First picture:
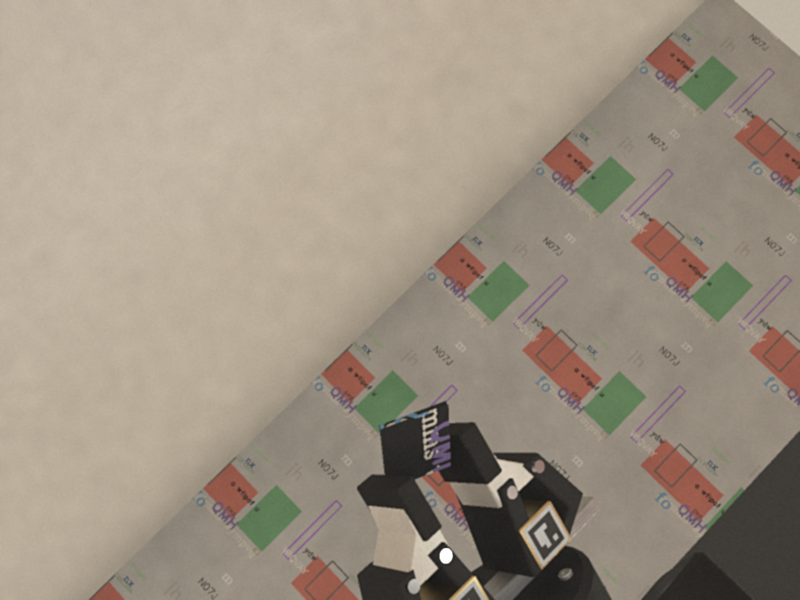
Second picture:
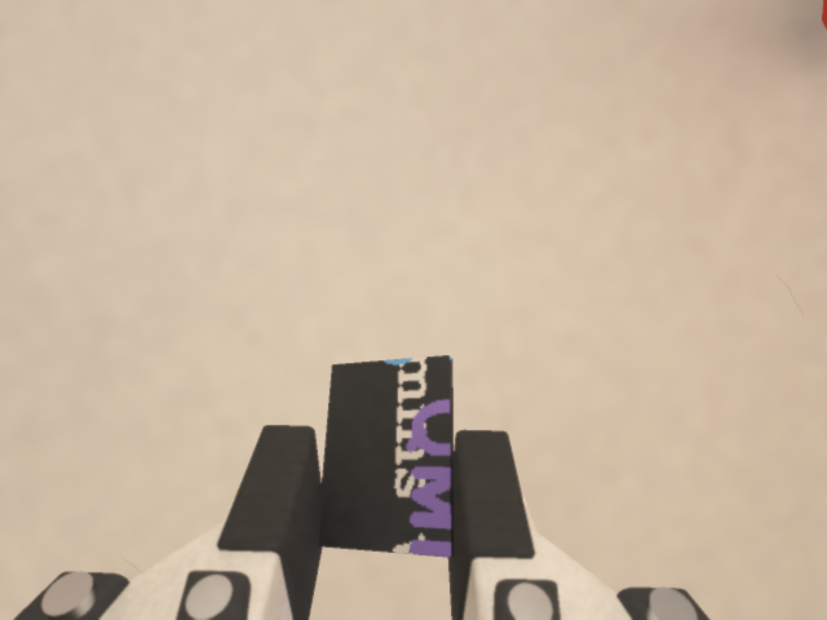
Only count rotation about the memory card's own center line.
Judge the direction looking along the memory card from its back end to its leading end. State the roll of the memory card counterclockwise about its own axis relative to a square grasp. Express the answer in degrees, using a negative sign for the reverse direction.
22.0

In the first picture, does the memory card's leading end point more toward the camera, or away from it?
toward
